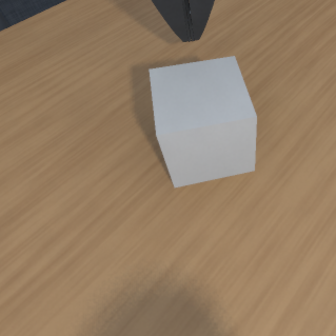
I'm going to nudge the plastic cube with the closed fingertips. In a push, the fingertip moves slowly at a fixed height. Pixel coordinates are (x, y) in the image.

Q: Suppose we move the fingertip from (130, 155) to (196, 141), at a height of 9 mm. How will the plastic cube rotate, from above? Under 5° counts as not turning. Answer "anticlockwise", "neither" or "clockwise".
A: neither
